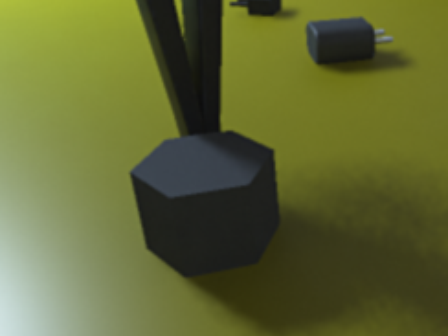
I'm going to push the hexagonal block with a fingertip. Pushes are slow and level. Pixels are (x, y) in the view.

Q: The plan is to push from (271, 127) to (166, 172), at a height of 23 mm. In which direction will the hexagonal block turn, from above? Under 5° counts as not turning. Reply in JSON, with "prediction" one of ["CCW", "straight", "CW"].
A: {"prediction": "CCW"}
